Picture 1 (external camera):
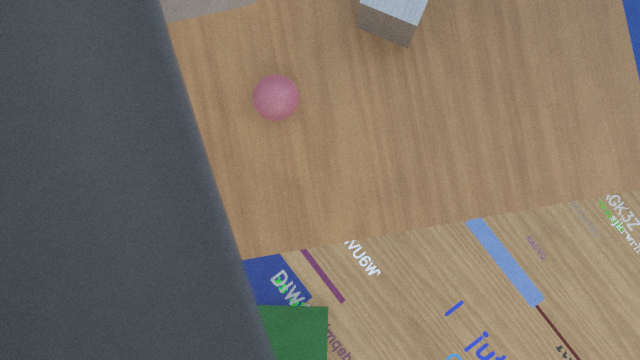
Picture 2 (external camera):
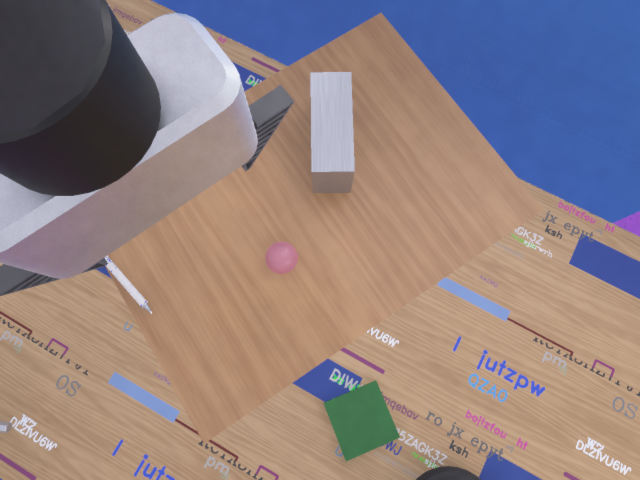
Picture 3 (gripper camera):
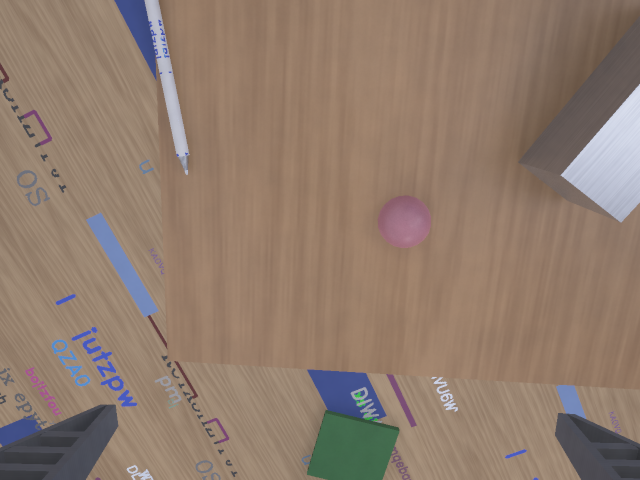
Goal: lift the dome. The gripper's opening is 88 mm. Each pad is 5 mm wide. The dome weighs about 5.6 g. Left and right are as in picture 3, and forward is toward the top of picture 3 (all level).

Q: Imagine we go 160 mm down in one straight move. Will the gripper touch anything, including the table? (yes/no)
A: no
